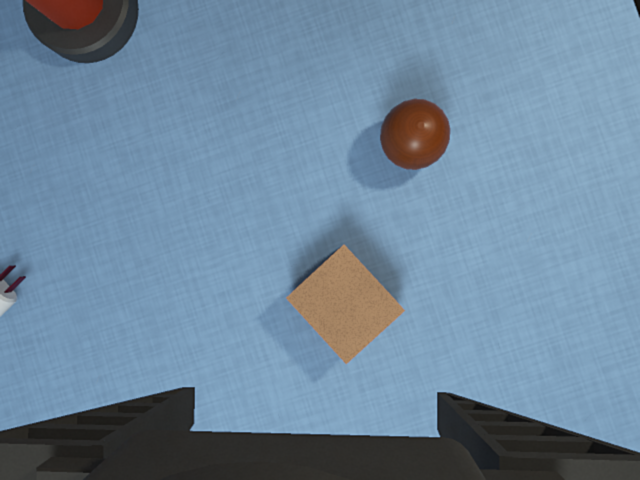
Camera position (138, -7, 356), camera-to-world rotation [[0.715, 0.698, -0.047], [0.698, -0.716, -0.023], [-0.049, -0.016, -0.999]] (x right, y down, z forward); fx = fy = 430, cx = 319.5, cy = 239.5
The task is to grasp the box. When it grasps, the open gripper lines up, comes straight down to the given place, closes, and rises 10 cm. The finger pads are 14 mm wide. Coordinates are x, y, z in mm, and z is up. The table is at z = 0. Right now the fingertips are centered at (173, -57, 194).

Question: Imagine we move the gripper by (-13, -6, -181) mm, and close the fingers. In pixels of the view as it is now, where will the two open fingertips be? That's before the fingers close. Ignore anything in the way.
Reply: (254, 315) and (368, 316)

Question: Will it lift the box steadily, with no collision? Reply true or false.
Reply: false

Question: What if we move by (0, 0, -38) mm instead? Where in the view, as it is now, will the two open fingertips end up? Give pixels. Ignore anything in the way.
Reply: (222, 375) and (418, 379)

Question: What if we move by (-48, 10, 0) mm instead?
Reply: (124, 297) and (361, 299)
